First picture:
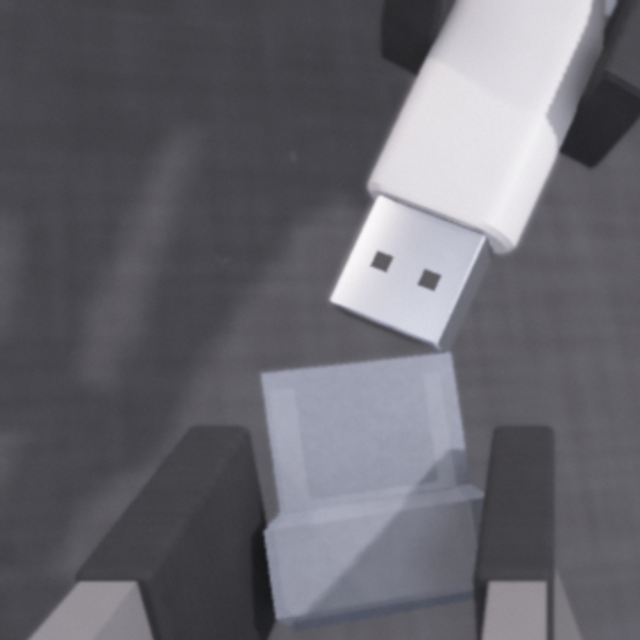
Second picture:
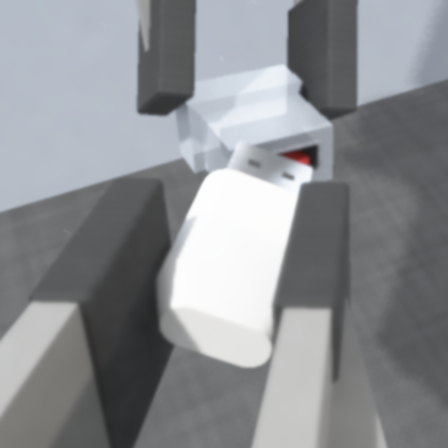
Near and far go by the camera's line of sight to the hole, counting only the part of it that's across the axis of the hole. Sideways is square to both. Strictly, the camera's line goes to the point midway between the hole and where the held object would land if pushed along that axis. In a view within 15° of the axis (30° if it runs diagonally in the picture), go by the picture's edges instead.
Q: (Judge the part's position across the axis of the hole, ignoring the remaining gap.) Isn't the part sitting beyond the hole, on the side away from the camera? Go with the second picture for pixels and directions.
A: No

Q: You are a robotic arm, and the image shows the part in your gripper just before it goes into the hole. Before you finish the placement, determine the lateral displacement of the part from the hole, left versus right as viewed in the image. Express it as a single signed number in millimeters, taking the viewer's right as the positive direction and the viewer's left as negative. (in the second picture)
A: -1.4 mm

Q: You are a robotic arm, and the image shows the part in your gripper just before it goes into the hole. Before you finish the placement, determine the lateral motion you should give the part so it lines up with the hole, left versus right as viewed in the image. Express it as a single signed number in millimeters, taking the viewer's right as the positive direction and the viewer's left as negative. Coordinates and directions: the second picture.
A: +1.4 mm

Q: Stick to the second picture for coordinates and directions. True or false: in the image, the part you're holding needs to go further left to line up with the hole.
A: False

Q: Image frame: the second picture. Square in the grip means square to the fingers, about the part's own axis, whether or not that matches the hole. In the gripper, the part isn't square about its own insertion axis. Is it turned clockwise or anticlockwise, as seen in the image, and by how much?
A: clockwise, 22°

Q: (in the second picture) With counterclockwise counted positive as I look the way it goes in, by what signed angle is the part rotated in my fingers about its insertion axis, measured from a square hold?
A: -22°

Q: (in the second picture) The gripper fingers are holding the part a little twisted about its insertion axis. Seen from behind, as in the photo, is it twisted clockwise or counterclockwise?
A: Clockwise

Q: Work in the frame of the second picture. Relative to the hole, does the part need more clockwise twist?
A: No.

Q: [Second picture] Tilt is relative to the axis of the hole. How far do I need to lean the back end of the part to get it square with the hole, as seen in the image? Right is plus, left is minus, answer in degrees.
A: 23°

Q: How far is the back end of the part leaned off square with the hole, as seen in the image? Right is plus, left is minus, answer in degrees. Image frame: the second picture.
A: -23°

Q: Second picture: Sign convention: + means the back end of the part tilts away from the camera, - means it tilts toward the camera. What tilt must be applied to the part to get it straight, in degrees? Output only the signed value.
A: +23
